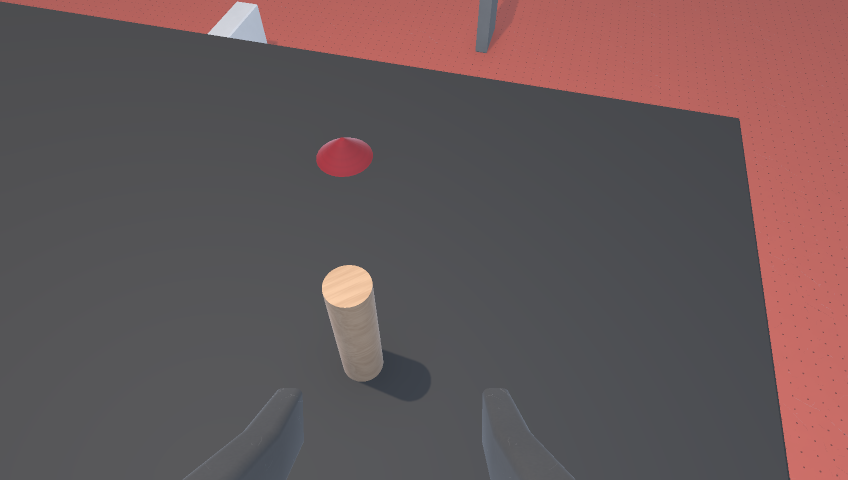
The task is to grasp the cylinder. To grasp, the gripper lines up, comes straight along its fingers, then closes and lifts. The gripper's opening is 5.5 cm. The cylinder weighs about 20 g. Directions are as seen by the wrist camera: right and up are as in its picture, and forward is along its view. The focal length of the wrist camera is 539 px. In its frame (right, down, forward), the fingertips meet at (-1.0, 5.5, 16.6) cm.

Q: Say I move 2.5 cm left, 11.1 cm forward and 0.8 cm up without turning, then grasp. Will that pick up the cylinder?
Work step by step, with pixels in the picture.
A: Open fingertips: (303, 331) and (410, 331)
Their height above the table: 3.9 cm
Way in: clear.
The fingers overlap it by 2.4 cm from their tips.
Width at the pads: 2.2 cm
Once gripped, the pads press on it head-on.
Weight: about 20 g
Center of mass: (356, 328)
The pads can hold that.
Answer: Yes.
